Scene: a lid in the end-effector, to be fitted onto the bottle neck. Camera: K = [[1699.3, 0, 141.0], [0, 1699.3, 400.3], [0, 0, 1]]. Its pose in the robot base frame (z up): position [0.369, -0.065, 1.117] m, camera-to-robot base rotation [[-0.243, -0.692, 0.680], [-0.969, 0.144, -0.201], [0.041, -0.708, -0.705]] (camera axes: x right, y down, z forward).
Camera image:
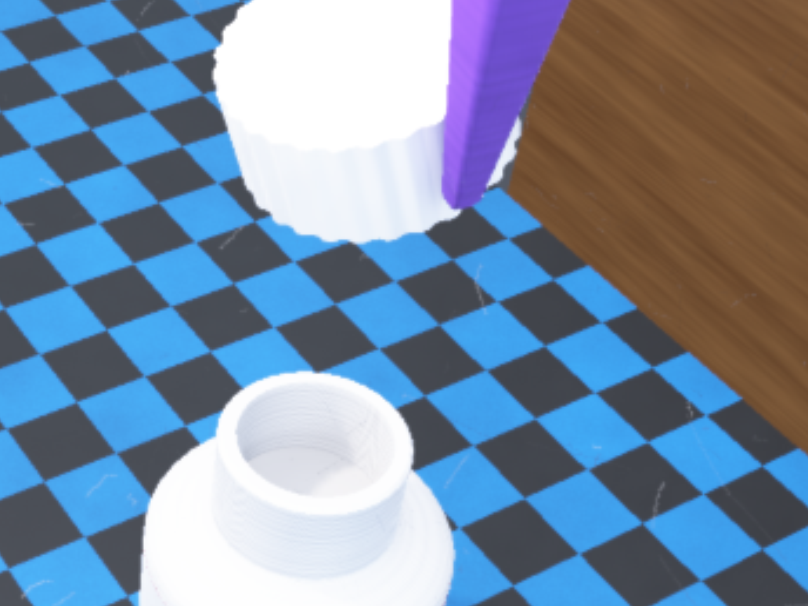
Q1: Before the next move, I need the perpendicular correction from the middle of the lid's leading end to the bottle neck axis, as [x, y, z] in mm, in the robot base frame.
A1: [6.2, -0.6, 0.0]
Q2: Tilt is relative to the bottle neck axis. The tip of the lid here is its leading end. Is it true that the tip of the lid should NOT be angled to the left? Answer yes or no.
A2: no
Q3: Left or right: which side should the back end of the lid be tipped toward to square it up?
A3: Right
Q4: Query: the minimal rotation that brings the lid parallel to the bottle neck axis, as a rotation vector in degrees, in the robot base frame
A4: [19, 2, 0]
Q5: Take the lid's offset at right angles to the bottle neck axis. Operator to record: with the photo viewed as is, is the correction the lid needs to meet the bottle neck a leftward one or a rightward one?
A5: Leftward
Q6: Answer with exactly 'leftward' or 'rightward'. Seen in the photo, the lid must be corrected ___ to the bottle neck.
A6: leftward
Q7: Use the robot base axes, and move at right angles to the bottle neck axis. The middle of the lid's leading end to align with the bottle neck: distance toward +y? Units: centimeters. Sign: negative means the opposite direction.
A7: -0.06
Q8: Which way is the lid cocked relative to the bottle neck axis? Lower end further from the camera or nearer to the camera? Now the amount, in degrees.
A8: 10° further
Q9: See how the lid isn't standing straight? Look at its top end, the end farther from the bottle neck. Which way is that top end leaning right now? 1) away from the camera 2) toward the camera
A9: 2
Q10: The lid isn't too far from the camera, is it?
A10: No, it isn't.
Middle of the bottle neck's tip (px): [315, 437]
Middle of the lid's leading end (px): [378, 138]
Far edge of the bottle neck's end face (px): [326, 374]
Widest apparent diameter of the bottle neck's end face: 189 px
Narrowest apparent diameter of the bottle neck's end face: 133 px
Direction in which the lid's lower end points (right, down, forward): [0.26, 0.60, 0.76]
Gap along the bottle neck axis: 7.16 cm
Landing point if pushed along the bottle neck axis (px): [322, 462]
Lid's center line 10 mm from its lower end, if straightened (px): [387, 82]
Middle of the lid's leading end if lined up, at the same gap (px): [368, 114]
